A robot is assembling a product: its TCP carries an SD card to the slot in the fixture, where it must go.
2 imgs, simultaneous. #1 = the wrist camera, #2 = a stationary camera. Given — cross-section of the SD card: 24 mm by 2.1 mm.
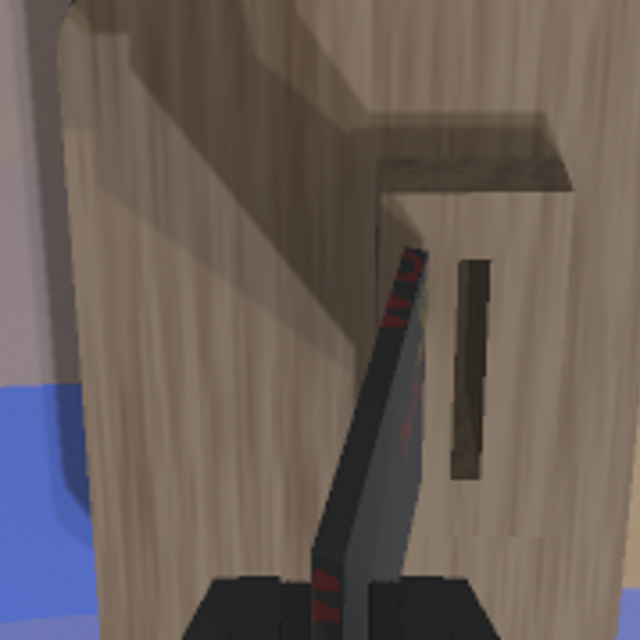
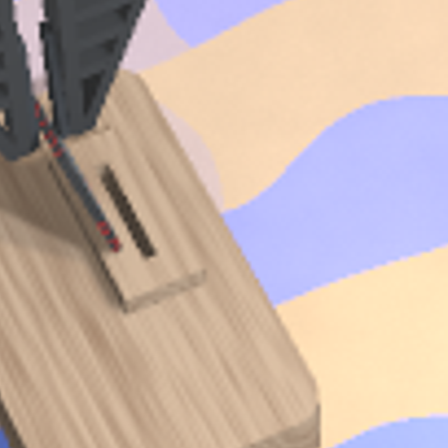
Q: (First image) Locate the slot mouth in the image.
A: (469, 373)

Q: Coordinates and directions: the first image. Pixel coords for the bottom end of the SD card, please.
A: (413, 365)

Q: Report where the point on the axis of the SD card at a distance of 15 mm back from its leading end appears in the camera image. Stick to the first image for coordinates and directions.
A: (380, 498)

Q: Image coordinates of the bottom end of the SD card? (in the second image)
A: (95, 208)

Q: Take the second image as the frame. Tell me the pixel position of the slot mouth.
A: (125, 209)

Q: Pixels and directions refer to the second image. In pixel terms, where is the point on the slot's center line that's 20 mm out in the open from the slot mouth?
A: (119, 148)

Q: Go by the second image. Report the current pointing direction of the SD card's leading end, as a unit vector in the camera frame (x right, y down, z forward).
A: [0.29, 0.65, 0.70]

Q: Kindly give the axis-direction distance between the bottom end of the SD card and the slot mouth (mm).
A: 1.1

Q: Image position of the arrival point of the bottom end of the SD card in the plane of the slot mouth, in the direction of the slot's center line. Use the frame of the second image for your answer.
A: (96, 211)

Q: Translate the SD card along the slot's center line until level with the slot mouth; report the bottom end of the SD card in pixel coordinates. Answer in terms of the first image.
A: (412, 355)

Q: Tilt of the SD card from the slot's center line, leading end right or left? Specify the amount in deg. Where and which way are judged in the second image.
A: 15° right

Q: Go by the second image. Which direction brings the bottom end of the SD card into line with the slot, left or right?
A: Right

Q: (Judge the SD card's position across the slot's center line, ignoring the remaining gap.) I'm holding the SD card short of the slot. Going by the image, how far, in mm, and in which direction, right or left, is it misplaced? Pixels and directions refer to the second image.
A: 5.7 mm, left

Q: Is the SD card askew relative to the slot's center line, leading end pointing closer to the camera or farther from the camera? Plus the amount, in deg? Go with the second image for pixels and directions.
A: 1° farther

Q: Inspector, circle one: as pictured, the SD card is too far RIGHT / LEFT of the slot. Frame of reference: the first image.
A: Left

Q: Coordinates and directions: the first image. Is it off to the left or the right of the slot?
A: left
